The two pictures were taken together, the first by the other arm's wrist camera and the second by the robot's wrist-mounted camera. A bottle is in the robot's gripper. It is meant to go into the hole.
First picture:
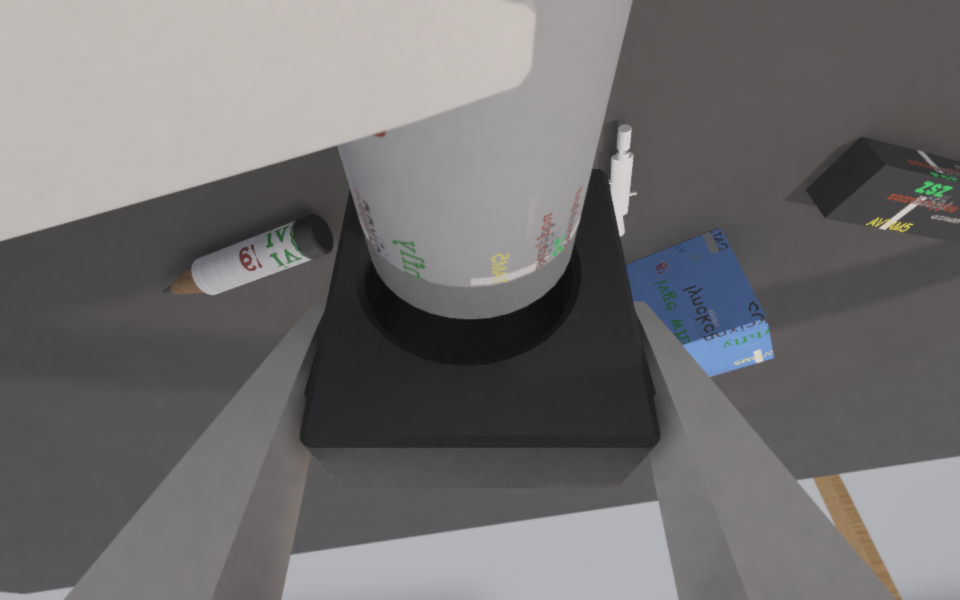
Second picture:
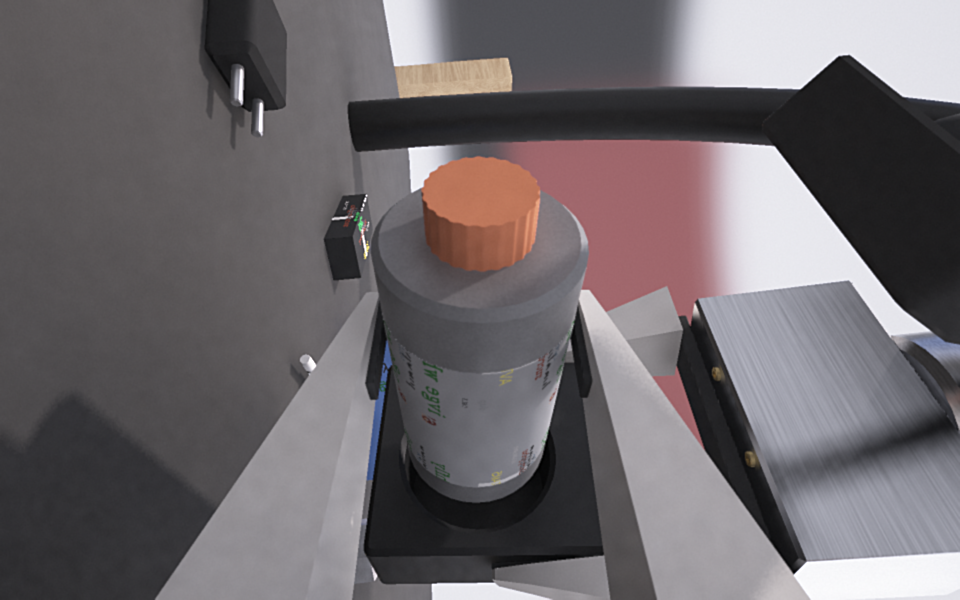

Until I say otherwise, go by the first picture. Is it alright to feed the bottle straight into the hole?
Yes. It's lined up and straight, so slide it straight in.
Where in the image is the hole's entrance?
(468, 264)
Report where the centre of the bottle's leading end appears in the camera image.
(471, 237)
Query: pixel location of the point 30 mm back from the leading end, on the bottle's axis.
(468, 139)
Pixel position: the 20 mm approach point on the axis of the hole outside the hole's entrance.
(466, 210)
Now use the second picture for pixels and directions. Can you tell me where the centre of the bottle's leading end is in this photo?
(475, 436)
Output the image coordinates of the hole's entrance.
(477, 451)
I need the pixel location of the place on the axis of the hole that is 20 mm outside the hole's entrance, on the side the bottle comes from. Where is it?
(477, 425)
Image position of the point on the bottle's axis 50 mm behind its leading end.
(477, 355)
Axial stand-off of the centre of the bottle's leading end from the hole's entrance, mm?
10.2 mm
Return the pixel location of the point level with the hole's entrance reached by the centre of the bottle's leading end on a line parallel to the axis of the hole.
(476, 449)
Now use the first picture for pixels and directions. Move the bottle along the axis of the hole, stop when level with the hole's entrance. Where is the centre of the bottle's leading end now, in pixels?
(471, 262)
